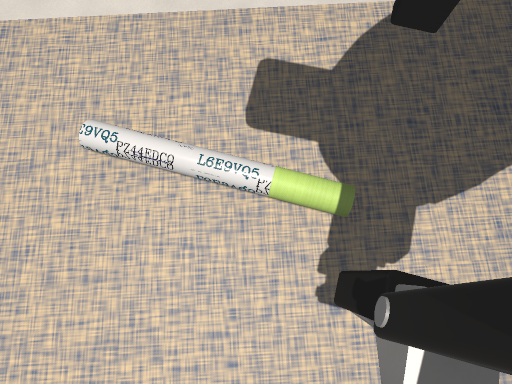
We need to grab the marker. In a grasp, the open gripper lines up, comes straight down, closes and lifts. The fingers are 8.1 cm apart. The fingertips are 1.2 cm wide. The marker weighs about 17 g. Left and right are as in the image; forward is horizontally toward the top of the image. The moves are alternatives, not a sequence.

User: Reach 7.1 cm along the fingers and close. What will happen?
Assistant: It's held firmly, and lifts cleanly.

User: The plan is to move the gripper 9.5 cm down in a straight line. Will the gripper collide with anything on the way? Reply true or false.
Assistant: true

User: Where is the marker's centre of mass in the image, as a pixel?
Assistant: (216, 167)

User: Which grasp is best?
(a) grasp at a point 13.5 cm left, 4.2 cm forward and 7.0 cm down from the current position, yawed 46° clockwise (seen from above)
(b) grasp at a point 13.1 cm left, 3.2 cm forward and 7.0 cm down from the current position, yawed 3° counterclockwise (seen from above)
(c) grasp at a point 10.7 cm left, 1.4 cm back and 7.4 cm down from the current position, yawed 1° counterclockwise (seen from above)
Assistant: (b)

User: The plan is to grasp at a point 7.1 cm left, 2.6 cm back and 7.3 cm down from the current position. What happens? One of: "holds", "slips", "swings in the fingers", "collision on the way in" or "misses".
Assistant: collision on the way in

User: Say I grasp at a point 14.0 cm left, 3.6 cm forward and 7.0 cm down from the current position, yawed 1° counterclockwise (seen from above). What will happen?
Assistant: The fingers miss it, and close on air.

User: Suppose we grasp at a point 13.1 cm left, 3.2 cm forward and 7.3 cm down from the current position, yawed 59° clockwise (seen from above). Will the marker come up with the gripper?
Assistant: No.
